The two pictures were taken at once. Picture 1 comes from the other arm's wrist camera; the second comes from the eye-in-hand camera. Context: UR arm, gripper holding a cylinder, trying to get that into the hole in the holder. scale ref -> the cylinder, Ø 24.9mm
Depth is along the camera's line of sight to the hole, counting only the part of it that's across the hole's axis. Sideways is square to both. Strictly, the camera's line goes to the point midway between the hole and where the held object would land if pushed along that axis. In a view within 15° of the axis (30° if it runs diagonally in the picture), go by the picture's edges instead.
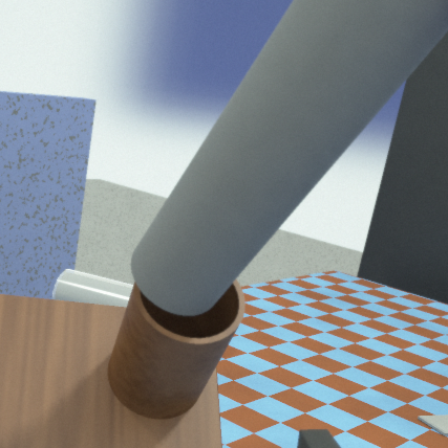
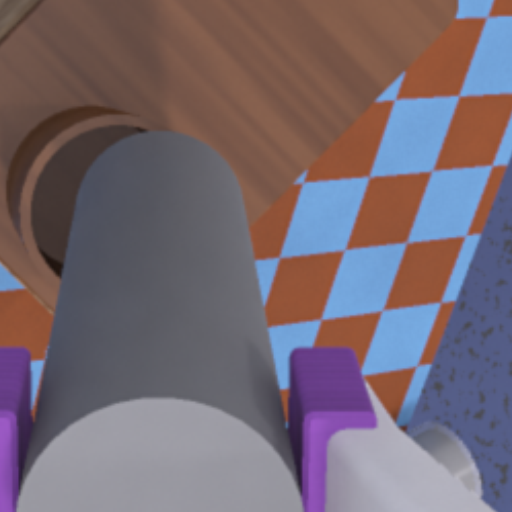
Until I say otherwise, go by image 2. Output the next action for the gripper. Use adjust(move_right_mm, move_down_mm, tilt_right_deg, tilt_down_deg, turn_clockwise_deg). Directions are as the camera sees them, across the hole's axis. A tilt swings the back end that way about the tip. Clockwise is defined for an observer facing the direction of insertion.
adjust(-5.9, 0.1, 7, -9, 0)

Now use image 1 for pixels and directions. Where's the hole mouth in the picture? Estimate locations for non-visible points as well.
[189, 295]

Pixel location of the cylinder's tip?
[175, 274]

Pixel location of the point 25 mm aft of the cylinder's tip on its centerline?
[220, 213]

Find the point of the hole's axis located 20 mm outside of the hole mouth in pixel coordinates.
[210, 247]

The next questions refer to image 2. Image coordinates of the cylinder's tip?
[159, 213]

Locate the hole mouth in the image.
[118, 213]

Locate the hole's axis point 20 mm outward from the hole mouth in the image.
[134, 225]

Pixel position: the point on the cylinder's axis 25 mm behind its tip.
[159, 257]

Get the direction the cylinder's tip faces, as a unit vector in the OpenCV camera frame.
[0.06, -0.31, 0.95]

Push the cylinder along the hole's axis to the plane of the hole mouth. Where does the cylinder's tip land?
[157, 211]

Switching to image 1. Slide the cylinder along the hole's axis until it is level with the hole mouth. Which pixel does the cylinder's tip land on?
[173, 280]

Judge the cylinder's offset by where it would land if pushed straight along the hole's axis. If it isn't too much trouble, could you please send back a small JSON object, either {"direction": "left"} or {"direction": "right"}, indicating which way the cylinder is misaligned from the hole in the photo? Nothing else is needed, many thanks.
{"direction": "left"}

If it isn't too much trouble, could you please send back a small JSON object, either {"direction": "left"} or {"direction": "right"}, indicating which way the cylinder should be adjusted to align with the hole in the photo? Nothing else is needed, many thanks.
{"direction": "right"}

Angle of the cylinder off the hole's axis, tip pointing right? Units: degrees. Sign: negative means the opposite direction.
-10
